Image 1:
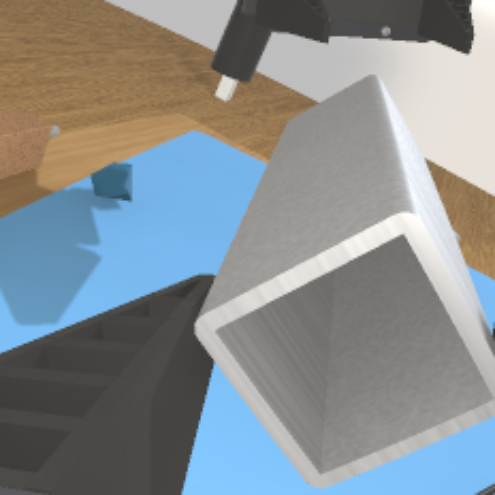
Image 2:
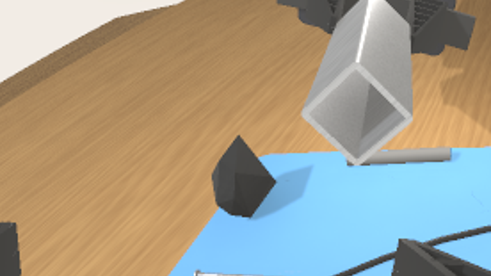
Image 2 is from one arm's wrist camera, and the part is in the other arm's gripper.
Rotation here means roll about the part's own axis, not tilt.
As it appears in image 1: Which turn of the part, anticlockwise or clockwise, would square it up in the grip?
clockwise

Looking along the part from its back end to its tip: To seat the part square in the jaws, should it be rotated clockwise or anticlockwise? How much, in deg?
32° clockwise
